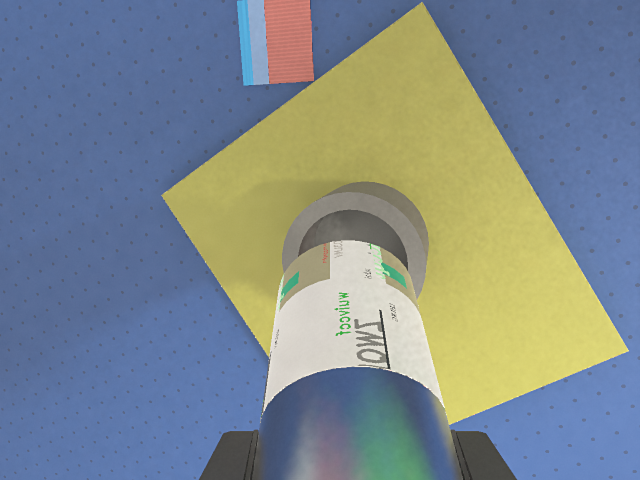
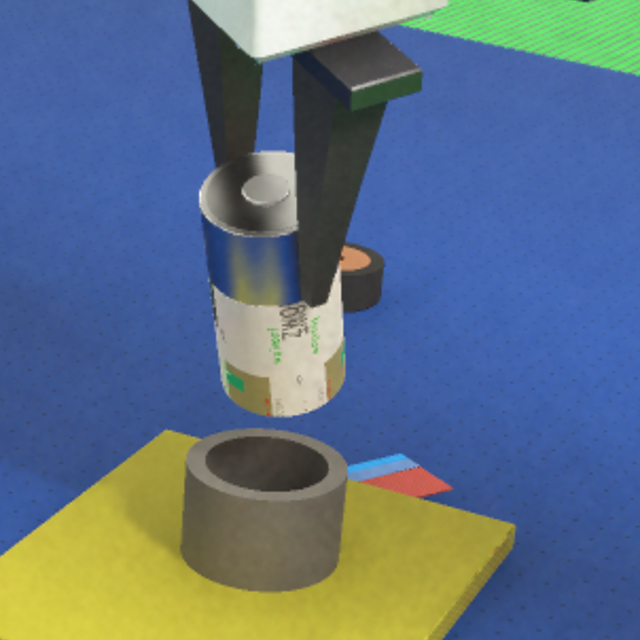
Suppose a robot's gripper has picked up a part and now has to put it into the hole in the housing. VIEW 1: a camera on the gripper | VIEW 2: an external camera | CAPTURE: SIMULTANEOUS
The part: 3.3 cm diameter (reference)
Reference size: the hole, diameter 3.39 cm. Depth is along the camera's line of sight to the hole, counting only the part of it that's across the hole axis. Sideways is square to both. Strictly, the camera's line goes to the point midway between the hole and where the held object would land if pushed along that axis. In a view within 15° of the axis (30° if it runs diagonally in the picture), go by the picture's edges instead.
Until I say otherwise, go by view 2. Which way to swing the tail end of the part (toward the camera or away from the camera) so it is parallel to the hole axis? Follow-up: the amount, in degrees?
away, 21 degrees

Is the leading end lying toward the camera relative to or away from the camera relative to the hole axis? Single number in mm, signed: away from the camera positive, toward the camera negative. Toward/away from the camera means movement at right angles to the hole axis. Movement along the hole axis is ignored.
-3.0

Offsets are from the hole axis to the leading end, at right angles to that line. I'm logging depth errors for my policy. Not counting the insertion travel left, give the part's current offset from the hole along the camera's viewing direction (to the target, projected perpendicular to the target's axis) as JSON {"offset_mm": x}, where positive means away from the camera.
{"offset_mm": -3.0}

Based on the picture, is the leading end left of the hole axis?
no

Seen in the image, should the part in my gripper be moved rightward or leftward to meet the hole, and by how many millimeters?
Leftward, 2.4 mm

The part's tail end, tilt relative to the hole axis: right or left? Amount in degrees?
left, 7 degrees
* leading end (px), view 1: [345, 296]
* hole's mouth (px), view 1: [351, 264]
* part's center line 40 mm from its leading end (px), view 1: [353, 440]
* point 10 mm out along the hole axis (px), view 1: [345, 274]
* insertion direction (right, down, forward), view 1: [0.23, -0.23, 0.95]
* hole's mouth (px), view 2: [267, 463]
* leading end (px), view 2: [283, 373]
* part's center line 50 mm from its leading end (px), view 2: [270, 227]
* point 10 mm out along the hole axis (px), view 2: [269, 430]
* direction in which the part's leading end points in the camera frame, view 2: [0.07, 0.69, 0.72]
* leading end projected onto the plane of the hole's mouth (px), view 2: [275, 469]
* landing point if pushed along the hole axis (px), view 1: [364, 264]

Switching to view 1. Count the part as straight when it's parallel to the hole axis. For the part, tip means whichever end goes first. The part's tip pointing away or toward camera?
toward

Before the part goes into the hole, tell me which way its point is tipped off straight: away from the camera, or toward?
Toward
